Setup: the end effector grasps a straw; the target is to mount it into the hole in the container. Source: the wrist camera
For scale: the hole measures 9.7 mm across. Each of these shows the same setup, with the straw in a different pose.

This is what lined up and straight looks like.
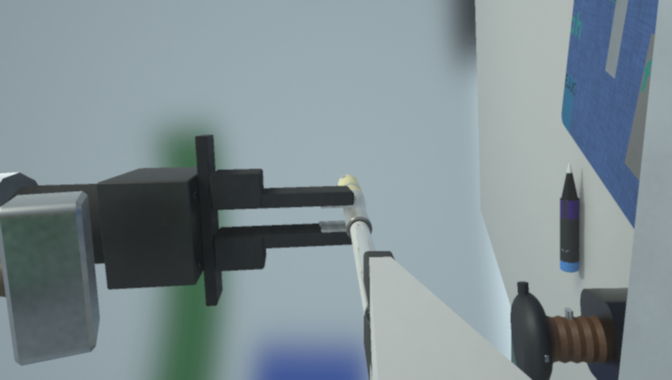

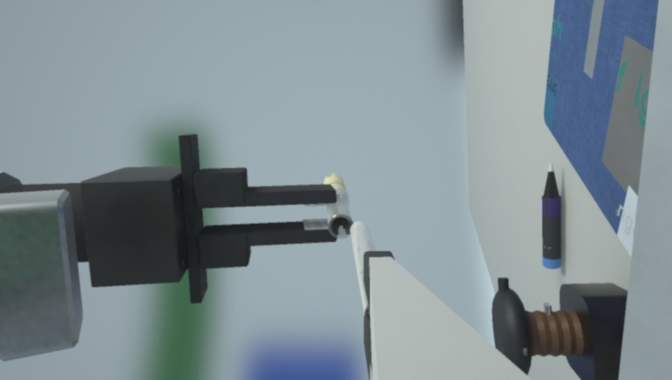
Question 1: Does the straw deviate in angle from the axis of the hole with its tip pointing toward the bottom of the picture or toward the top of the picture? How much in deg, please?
0 deg
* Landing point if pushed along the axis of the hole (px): [358, 226]

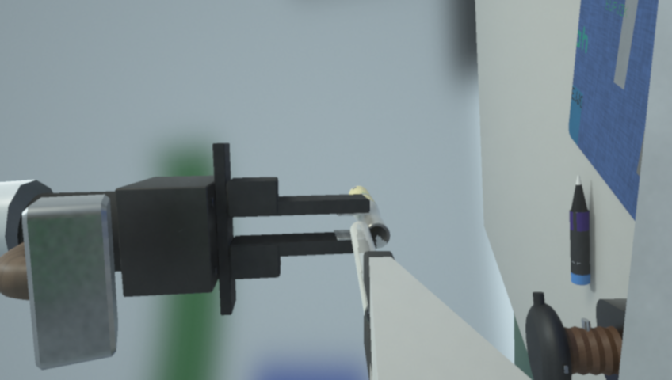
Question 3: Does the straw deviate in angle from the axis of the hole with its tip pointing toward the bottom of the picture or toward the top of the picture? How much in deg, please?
Up, 2 deg
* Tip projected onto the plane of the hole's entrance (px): [359, 230]

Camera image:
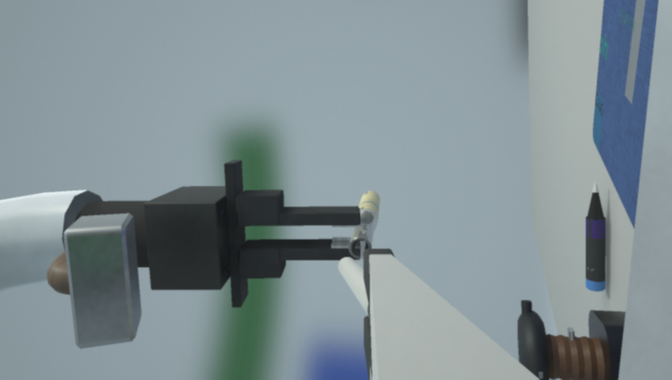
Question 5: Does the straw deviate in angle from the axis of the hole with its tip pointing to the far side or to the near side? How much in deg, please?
Far side, 15 deg
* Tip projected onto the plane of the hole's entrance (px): [352, 247]

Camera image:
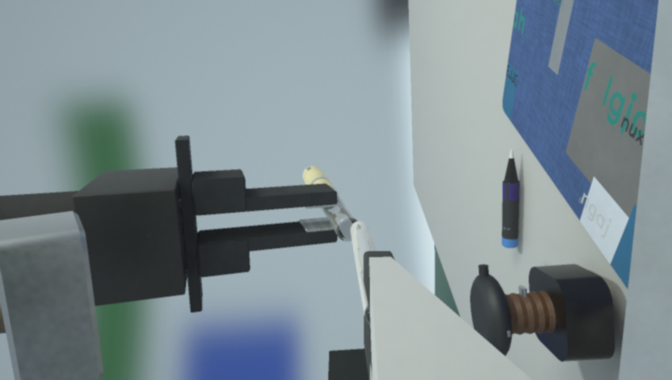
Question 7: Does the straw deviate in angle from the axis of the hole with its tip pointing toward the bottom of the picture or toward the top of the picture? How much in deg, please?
Down, 4 deg
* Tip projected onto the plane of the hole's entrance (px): [355, 225]

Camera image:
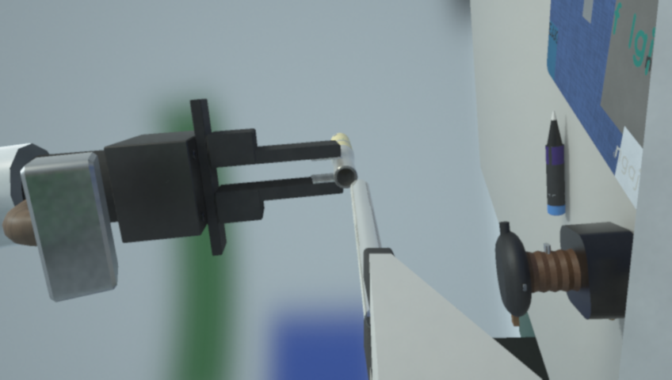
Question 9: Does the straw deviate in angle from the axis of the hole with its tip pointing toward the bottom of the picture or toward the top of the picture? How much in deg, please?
Up, 10 deg
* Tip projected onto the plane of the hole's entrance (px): [356, 175]

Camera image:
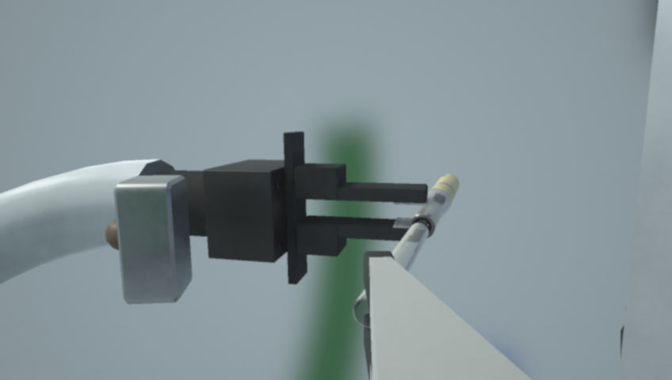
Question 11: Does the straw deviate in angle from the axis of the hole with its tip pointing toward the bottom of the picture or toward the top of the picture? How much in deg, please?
0 deg
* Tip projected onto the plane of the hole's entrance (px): [421, 227]

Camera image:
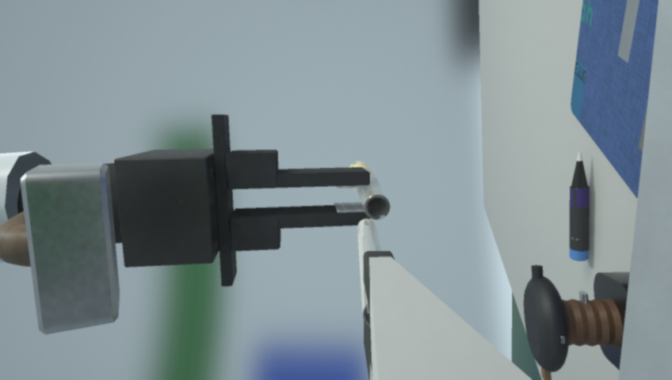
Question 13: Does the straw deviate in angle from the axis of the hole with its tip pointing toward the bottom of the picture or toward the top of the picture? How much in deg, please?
Up, 1 deg
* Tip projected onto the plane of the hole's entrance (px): [366, 226]
